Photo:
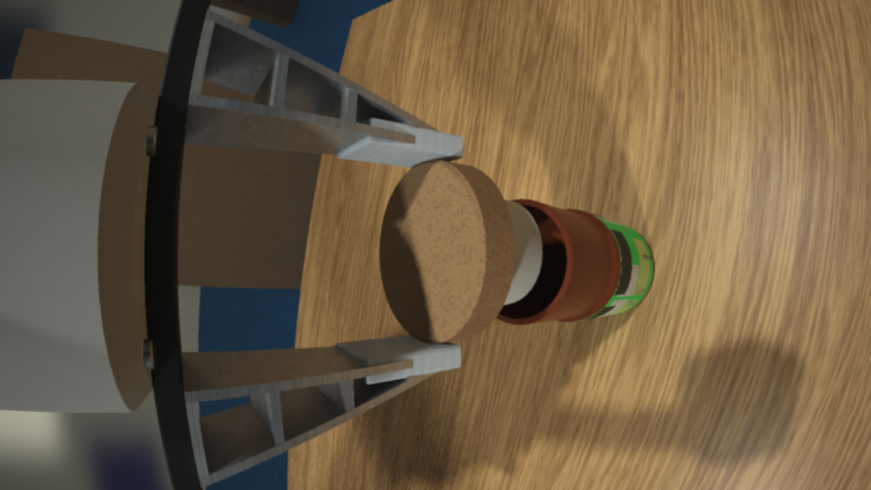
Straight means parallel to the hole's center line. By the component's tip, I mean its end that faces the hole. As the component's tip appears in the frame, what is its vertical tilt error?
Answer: Tip tilted up

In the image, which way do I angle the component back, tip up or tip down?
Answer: Tip down

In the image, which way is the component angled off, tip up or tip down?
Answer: Tip up

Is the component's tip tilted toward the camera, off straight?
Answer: Yes.

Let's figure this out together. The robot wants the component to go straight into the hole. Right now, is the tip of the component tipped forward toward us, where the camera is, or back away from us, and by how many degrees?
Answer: Forward toward us, 8 degrees.

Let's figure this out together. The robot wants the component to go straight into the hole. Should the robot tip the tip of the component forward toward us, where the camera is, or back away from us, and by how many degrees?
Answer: Back away from us, 8 degrees.

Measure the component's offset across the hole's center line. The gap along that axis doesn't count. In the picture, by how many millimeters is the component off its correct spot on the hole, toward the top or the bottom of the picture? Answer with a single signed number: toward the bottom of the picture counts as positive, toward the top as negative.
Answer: -2.4 mm

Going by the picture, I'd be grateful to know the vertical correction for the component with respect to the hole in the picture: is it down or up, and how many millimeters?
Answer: Down, 2.4 mm

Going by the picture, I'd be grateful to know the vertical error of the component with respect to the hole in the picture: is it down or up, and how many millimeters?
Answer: Up, 2.4 mm

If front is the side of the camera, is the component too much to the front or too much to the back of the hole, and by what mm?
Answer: Too much to the back, 2.8 mm.

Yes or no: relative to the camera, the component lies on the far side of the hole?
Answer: Yes
